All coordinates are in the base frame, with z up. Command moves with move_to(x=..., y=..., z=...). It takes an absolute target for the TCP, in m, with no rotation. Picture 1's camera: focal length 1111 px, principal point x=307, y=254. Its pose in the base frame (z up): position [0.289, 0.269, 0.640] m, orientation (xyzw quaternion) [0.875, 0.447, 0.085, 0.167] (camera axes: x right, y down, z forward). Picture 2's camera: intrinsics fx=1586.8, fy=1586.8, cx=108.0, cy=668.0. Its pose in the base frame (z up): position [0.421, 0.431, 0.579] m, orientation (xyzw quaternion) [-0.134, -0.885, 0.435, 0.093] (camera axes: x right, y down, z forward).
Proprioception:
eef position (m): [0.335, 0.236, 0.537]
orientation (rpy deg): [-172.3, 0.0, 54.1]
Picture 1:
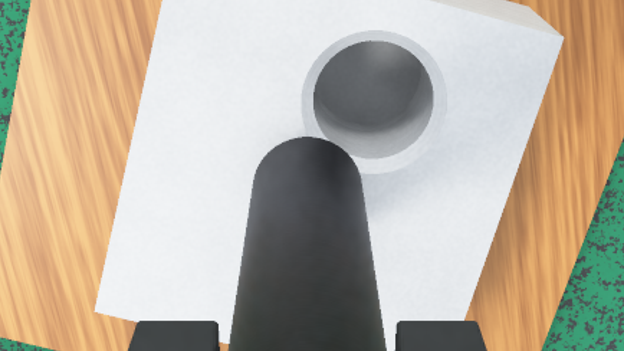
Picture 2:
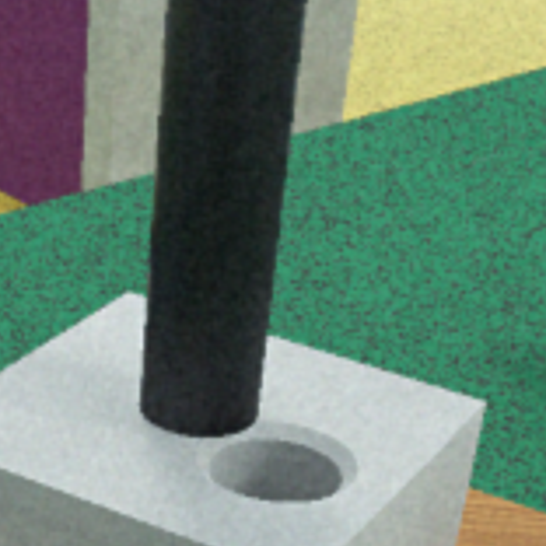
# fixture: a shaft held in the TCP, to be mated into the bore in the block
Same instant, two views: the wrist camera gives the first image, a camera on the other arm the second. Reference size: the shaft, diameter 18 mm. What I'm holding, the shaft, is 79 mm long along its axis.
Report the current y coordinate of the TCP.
0.236 m
